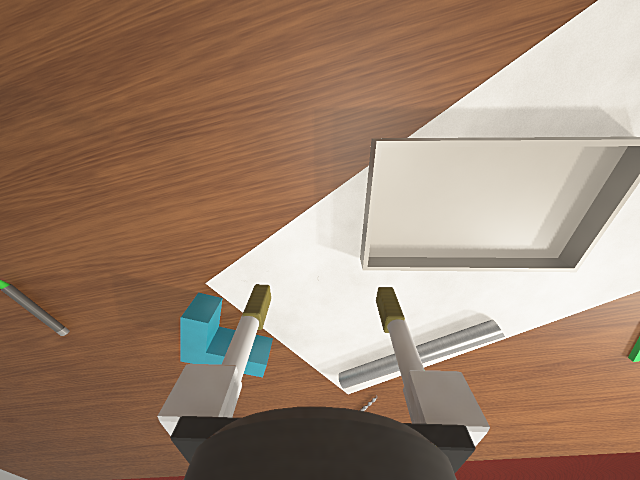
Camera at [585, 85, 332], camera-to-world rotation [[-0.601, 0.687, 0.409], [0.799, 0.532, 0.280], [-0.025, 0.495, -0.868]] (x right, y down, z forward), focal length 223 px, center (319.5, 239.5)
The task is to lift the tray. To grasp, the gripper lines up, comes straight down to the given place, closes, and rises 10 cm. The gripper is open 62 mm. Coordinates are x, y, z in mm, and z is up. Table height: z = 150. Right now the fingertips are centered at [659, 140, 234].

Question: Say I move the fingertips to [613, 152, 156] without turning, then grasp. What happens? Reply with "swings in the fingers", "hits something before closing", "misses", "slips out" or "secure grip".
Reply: secure grip

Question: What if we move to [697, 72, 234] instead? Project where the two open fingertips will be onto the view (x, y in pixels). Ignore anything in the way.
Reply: [135, 275] and [243, 278]

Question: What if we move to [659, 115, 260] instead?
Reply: [211, 305] and [347, 308]

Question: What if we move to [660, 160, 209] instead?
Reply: [301, 281] and [388, 282]

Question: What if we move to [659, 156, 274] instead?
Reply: [282, 371] and [420, 375]

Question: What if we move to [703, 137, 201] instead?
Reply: [248, 293] and [326, 294]

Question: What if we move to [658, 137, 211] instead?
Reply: [275, 266] and [367, 267]

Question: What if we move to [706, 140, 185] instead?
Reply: [255, 284] and [326, 286]

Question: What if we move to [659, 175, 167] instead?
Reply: [320, 258] and [390, 259]
